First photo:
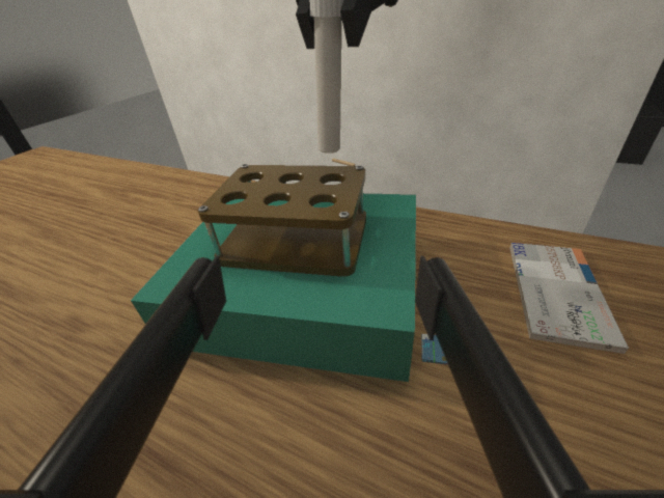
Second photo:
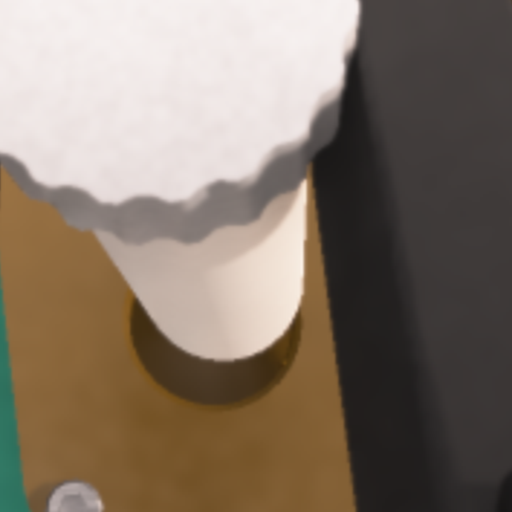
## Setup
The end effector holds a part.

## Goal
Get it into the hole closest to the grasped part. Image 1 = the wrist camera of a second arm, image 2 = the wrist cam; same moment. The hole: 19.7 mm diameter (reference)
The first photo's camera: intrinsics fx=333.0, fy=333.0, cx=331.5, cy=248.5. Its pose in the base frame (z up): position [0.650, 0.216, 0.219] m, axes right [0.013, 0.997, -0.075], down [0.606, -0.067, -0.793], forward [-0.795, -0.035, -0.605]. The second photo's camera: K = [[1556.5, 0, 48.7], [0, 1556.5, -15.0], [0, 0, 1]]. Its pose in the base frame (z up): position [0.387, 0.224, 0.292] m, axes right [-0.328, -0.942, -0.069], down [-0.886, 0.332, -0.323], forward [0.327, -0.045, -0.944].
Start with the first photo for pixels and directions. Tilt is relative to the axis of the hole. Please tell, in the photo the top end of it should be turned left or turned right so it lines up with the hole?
left

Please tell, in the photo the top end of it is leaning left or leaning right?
right

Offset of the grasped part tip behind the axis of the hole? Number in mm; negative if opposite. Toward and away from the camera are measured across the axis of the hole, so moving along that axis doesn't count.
-1.0

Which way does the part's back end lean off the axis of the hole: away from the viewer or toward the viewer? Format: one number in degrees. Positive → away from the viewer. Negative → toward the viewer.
-1.8

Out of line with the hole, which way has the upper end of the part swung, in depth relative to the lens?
Toward the lens
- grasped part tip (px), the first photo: (329, 149)
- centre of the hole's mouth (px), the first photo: (332, 178)
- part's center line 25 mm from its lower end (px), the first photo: (328, 114)
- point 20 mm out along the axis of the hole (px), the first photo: (330, 154)
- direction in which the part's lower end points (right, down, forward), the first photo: [0.00, 0.78, 0.63]
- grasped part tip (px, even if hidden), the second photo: (221, 279)
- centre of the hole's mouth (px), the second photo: (211, 319)
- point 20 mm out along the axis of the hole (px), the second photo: (217, 296)
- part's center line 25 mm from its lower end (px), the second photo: (209, 237)
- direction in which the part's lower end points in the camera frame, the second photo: [0.15, 0.33, 0.93]
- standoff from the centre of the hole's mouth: 24.6 mm
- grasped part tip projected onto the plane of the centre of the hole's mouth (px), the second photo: (214, 309)
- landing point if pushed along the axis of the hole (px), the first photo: (331, 179)

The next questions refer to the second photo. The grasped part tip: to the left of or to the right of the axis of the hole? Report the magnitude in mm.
0.4 mm right

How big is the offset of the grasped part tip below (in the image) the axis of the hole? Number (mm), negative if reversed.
-1.2

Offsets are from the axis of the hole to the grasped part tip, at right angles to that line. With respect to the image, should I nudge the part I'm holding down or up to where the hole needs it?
down
